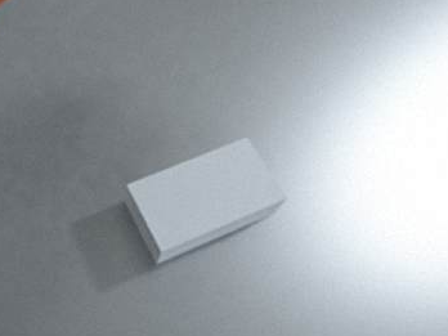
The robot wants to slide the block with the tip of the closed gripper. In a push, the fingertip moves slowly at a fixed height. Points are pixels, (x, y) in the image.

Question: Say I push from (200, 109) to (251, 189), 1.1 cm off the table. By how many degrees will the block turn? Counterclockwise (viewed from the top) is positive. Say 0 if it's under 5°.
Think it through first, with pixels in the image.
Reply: In the image, it goes mostly down.
The center of mass is at (202, 199).
The push's line passes right of the center of mass.
Pushing down, right of the center of mass, turns it clockwise.
Answer: -34
